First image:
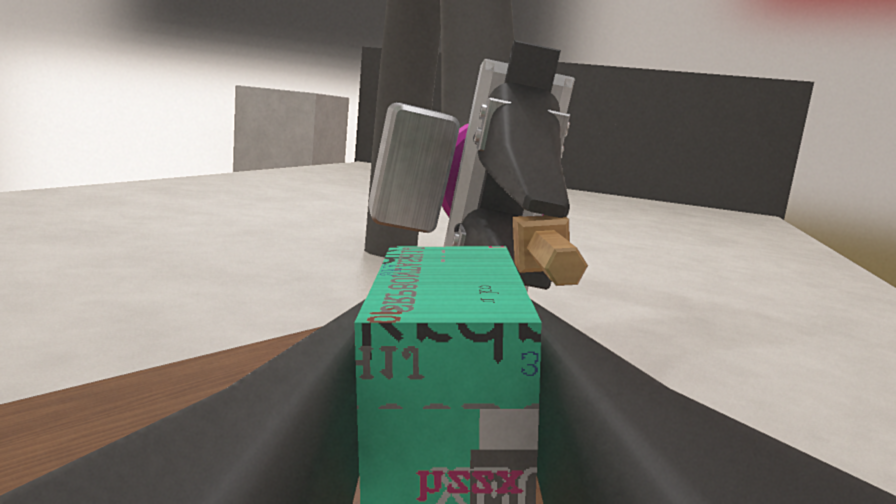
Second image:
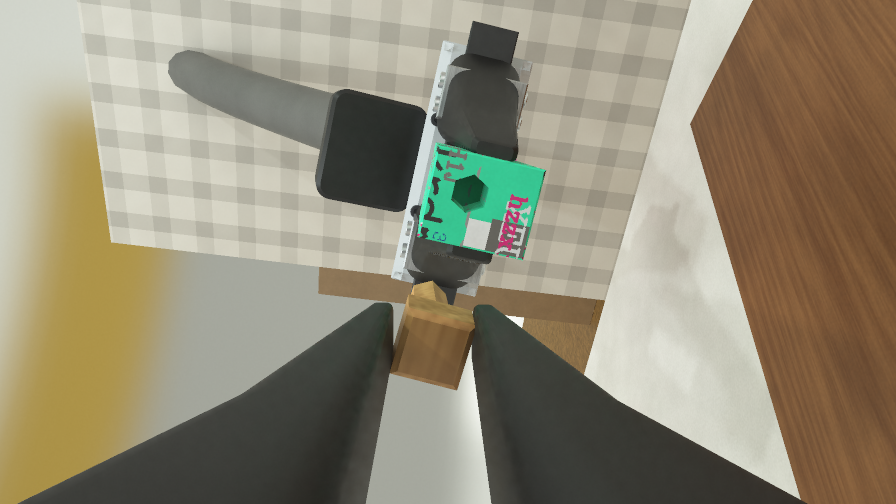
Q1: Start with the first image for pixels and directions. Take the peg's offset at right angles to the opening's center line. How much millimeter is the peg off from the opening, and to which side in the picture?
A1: 22.6 mm to the right

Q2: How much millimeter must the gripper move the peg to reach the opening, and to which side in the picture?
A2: 22.6 mm to the left

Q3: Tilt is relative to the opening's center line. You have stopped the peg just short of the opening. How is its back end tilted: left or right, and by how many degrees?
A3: Left, 2°

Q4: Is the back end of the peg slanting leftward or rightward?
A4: It slants leftward.
